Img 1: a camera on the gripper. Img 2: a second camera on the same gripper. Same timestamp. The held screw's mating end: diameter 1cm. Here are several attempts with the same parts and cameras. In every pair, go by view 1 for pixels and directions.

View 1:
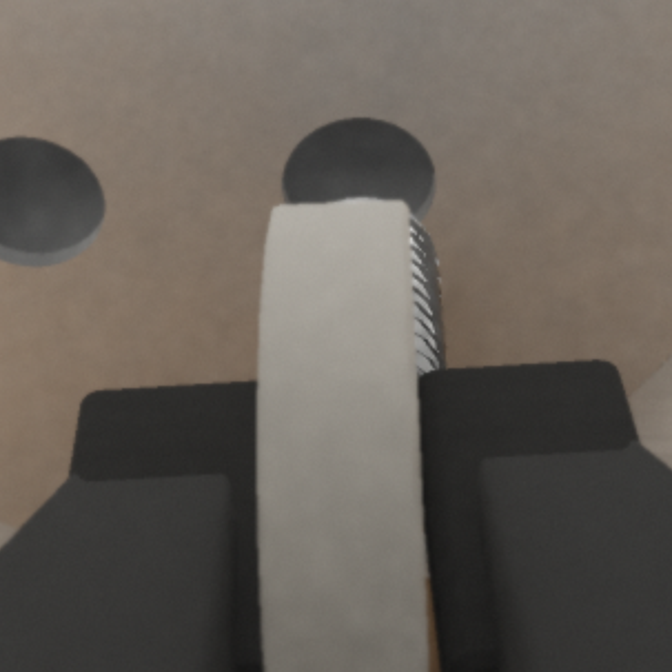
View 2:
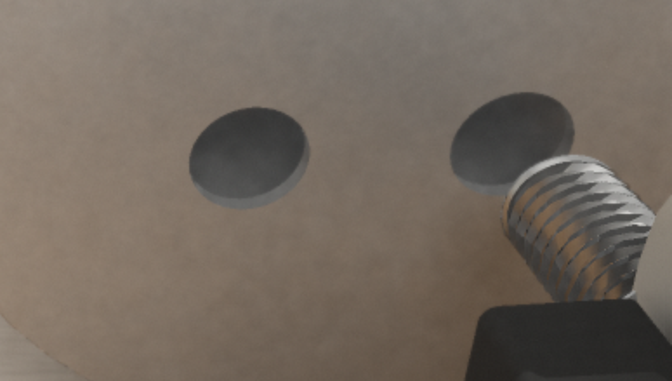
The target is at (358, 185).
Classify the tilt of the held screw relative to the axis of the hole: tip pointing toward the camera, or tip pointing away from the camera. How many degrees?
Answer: Away, 3°
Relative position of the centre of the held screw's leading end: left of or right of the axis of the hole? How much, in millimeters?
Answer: 0.0 mm
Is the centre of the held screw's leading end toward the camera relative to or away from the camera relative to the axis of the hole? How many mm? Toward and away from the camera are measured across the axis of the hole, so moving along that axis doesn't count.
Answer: Toward, 0.1 mm
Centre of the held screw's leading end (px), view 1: (362, 260)
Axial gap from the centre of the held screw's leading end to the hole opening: 9.5 mm

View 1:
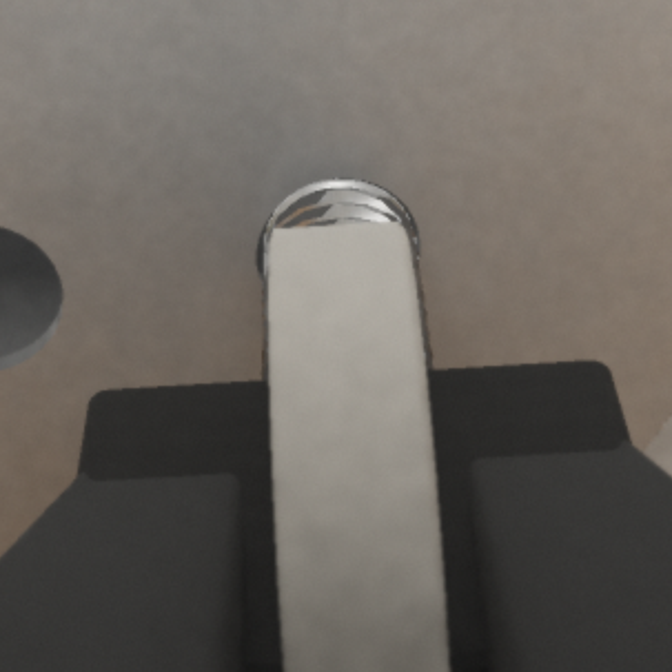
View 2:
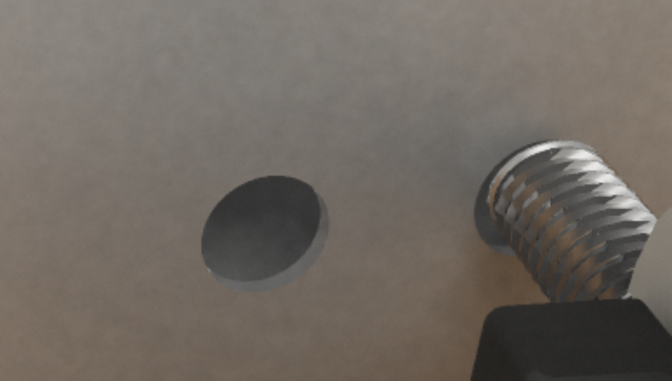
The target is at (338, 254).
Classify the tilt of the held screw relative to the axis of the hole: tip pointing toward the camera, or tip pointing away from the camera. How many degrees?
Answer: Toward, 6°
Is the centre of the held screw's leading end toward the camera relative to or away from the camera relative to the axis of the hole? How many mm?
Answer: Toward, 1.6 mm
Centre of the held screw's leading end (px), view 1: (339, 239)
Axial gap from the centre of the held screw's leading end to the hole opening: 1.0 mm

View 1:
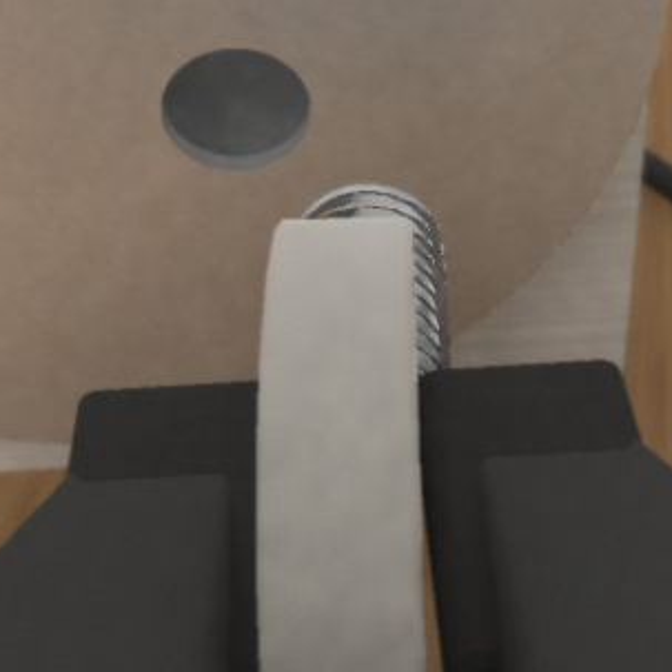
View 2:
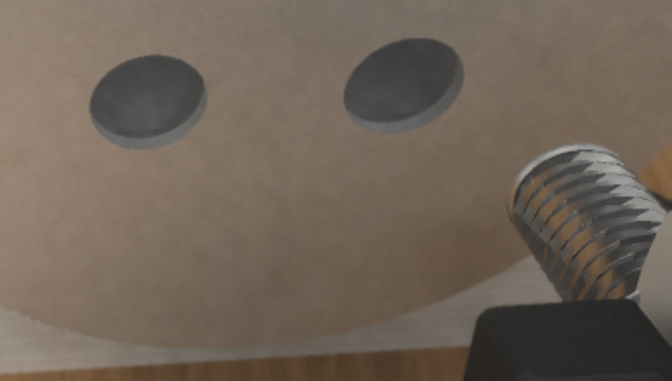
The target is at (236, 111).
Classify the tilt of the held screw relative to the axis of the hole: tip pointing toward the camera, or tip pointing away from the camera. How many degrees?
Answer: Away, 7°
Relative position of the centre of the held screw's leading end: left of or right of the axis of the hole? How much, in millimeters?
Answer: Right, 8.7 mm
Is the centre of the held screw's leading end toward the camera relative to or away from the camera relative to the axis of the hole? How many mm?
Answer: Away, 0.4 mm
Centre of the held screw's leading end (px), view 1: (367, 243)
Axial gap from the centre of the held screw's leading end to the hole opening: 14.5 mm

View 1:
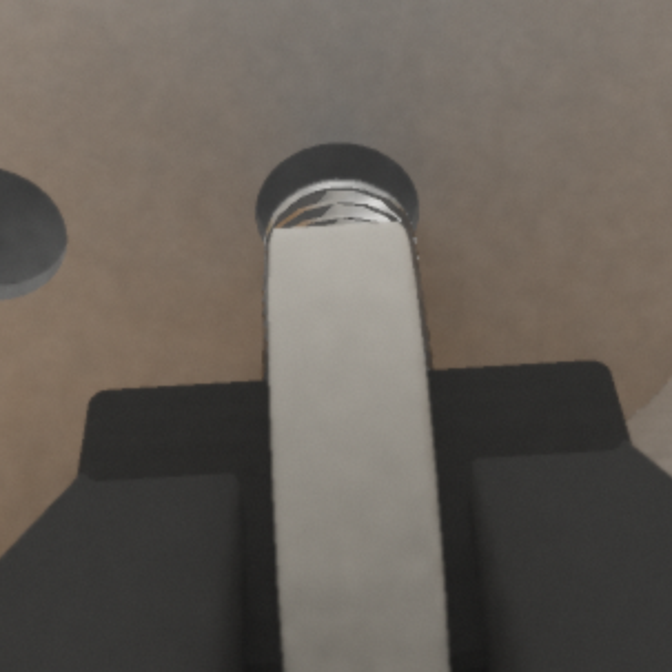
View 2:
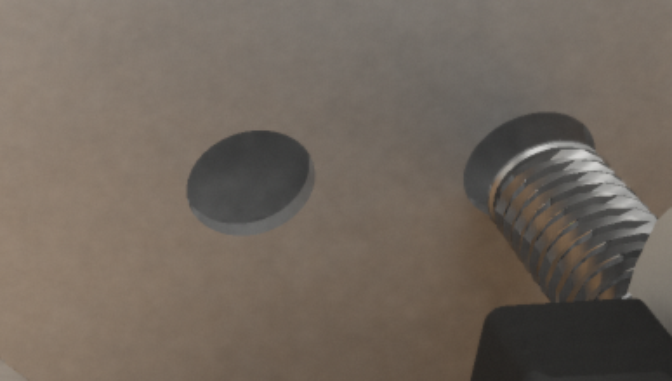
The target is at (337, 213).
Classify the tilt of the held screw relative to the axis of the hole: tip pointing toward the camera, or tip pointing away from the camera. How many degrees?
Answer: 0°
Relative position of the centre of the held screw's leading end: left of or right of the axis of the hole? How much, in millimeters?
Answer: 0.0 mm
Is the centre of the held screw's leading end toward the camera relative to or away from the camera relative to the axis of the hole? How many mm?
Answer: 0.0 mm
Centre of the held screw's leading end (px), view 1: (339, 239)
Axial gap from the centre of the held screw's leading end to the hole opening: 3.0 mm

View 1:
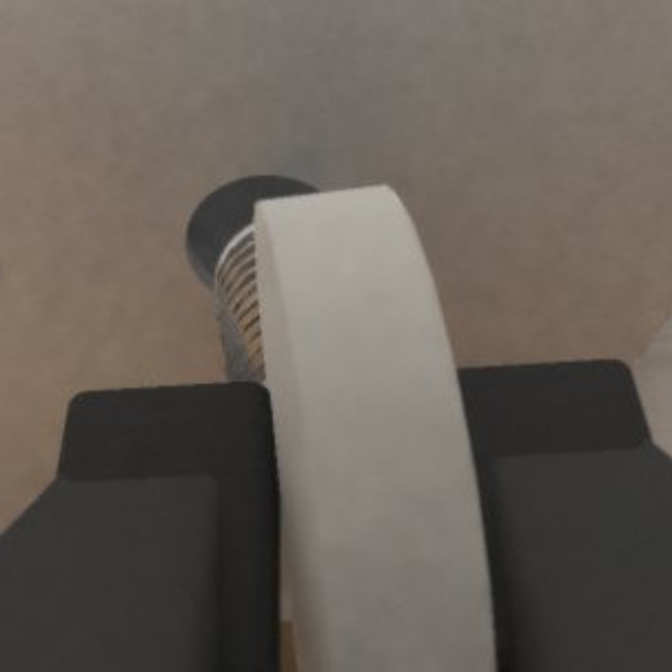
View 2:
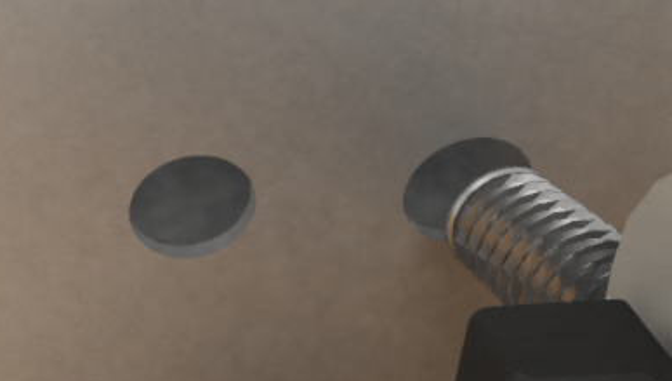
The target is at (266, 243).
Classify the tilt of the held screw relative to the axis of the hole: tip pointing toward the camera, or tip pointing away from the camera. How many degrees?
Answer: Away, 8°
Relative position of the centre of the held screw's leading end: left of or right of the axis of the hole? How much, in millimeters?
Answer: Right, 1.4 mm
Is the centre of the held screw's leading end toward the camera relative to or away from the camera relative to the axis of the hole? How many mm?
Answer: Away, 0.3 mm
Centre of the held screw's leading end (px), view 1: (287, 276)
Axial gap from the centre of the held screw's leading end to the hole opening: 3.3 mm
